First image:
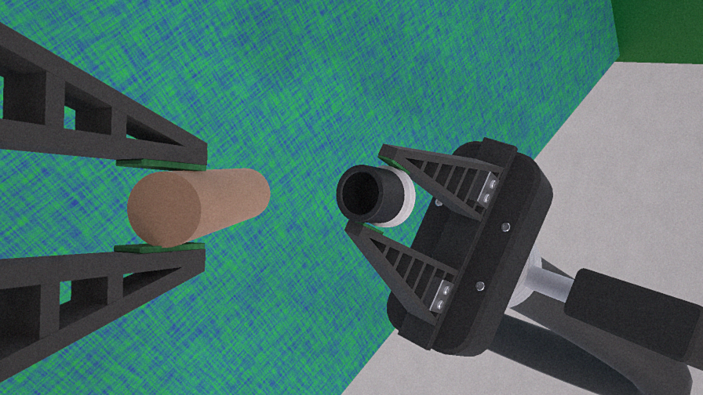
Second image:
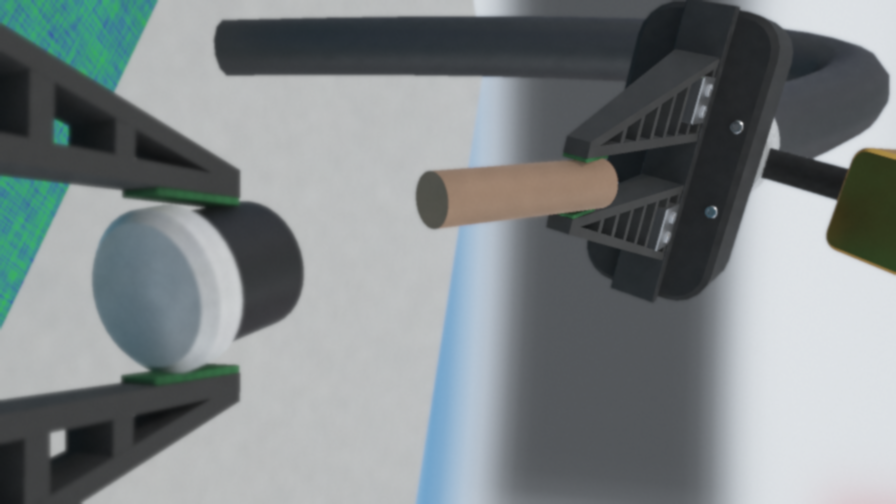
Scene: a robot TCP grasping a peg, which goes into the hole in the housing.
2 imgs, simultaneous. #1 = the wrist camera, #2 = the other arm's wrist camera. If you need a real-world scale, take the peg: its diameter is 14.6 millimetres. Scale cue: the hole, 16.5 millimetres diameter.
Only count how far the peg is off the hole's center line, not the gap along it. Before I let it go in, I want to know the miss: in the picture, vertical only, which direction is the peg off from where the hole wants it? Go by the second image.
Up
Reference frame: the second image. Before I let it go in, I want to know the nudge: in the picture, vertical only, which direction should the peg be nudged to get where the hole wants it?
Down
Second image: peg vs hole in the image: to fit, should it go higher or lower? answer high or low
low
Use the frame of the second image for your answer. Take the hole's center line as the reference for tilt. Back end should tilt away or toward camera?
away
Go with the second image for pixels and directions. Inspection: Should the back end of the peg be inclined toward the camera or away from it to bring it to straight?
The back end should be inclined 29° away from the camera.
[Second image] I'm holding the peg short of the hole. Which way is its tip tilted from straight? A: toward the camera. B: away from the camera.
B
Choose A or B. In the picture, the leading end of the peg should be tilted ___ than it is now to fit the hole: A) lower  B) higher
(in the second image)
A
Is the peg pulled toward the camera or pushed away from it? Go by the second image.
pulled
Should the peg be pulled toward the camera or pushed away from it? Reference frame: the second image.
pushed
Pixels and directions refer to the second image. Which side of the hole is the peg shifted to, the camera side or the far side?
The camera side, 4 mm.
